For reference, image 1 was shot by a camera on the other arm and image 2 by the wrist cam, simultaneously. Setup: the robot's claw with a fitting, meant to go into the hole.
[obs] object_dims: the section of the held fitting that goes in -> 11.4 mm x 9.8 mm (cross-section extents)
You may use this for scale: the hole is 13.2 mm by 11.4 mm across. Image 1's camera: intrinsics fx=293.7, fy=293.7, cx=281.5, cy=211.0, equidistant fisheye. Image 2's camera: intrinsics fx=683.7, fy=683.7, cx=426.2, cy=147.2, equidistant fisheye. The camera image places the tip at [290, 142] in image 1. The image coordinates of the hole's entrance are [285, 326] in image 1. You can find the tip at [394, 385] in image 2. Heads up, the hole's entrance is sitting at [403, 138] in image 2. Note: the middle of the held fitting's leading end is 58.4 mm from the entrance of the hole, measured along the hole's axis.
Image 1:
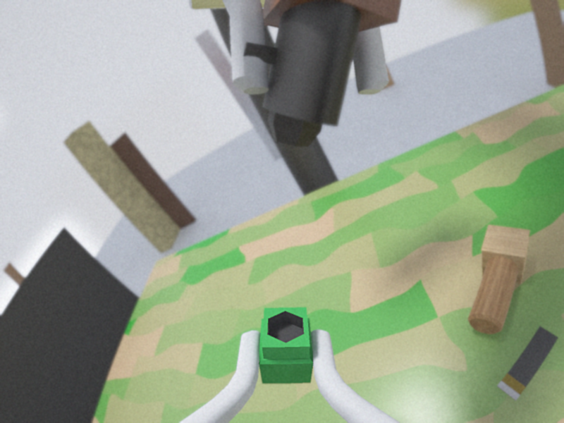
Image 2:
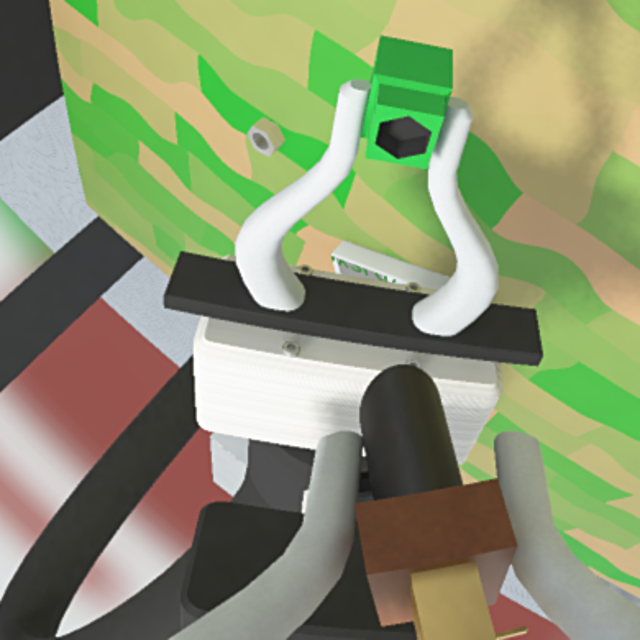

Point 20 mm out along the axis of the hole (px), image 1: [284, 282]
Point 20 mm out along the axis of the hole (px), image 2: [397, 207]
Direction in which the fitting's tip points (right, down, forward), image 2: [-0.20, -0.61, 0.77]
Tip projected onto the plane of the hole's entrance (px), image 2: [410, 138]
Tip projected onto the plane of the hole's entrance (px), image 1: [290, 325]
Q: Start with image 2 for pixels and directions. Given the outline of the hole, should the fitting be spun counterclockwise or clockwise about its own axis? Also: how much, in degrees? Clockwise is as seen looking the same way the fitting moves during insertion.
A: Clockwise, 12°
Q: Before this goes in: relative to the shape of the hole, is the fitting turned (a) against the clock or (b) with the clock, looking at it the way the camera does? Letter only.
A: a
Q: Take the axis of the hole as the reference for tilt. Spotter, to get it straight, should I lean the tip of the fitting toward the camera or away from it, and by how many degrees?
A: Toward the camera, 6°
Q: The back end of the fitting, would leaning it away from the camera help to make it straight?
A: Yes
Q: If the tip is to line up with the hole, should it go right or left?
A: Left
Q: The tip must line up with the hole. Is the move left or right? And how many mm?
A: Left, 1.7 mm
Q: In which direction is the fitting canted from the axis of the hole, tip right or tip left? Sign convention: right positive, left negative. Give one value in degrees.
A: -13
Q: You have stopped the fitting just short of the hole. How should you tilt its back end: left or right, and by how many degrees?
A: Left, 13°
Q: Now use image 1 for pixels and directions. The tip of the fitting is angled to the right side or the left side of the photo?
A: It is angled to the left side.
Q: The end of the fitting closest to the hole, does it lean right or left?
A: It leans left.
